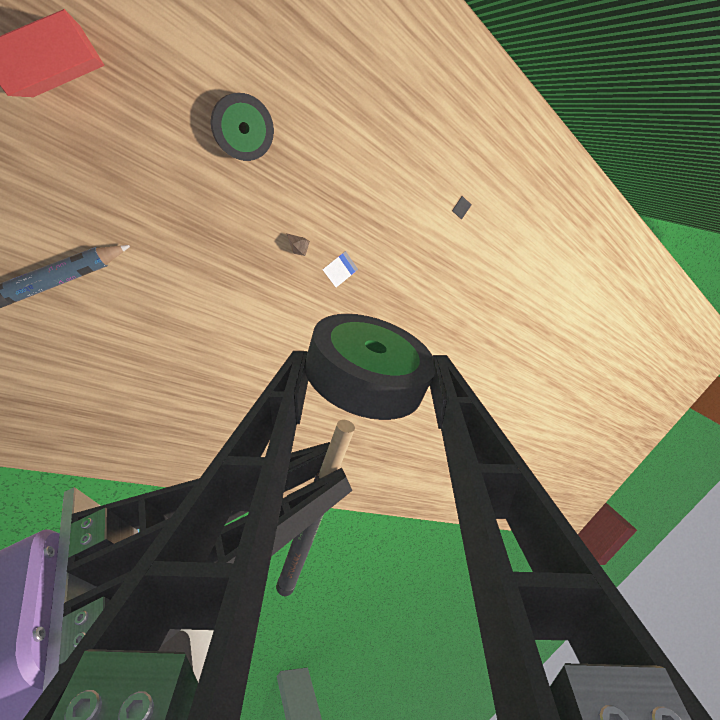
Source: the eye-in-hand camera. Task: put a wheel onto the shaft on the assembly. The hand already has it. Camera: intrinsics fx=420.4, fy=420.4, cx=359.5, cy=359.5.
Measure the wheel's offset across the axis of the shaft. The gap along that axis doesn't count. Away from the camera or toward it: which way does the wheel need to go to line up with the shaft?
away

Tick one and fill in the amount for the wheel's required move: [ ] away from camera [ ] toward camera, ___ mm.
Away from camera, 4.2 mm
